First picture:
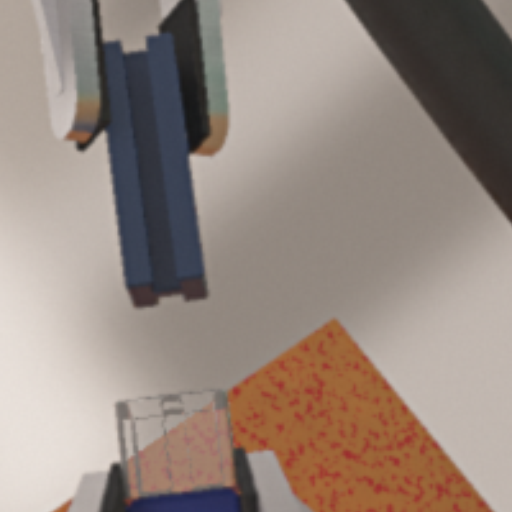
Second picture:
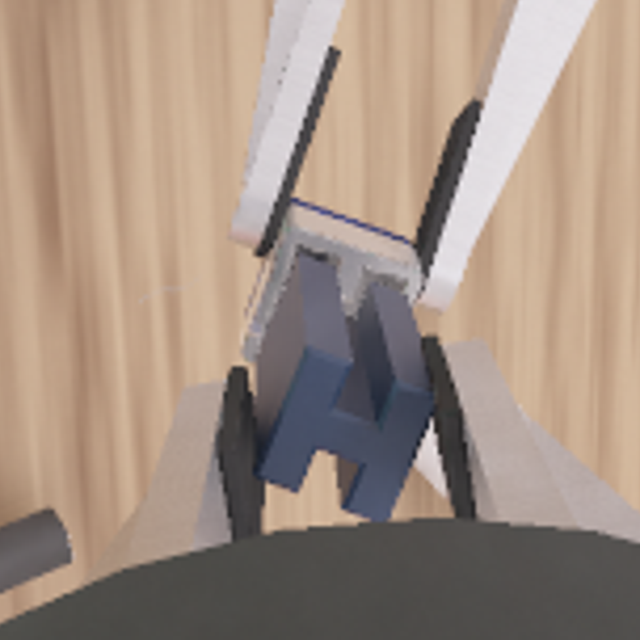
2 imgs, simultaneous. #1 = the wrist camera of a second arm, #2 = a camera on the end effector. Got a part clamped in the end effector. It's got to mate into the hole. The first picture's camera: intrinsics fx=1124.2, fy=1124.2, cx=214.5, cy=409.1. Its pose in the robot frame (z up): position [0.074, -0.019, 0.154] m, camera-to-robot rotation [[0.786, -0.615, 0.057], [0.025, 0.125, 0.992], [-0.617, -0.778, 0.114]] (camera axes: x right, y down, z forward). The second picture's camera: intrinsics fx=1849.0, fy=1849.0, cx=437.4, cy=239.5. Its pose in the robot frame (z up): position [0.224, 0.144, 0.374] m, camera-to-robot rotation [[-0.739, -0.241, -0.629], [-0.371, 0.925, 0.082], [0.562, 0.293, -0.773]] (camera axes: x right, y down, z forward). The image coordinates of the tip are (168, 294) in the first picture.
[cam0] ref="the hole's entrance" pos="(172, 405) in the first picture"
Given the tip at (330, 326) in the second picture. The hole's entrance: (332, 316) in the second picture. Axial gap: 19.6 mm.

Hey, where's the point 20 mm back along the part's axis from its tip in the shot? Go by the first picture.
(154, 189)

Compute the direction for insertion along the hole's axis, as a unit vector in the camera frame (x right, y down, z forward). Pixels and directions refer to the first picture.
[0.12, 0.97, -0.19]

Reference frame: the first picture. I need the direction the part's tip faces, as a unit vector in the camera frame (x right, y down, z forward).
[0.13, 0.97, -0.18]

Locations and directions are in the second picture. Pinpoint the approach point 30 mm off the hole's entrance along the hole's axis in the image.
(337, 374)

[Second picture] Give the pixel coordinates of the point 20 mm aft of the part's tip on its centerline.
(336, 368)

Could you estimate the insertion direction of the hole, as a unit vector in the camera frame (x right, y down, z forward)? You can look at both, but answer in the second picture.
[-0.08, -0.18, 0.98]

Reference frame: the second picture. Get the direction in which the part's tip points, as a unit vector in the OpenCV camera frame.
[-0.09, -0.19, 0.98]

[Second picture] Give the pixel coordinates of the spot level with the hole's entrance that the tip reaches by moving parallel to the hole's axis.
(327, 292)

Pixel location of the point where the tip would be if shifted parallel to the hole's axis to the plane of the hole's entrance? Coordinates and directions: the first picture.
(181, 400)

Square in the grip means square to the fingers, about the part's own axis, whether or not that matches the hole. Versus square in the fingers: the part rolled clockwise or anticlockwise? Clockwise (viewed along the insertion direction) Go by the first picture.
clockwise

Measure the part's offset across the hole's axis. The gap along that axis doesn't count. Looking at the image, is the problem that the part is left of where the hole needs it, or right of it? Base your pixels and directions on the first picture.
It's right of it.

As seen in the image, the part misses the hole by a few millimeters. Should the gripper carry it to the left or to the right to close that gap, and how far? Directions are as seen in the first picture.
To the left, 2 mm

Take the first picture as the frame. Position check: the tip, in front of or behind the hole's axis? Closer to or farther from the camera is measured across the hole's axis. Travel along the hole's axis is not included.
in front

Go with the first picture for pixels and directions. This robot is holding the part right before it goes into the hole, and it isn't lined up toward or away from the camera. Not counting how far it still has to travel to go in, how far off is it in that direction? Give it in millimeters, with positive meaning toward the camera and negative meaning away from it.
+3 mm

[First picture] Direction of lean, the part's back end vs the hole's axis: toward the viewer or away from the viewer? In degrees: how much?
0°

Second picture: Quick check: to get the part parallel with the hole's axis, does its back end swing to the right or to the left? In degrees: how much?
left, 1°
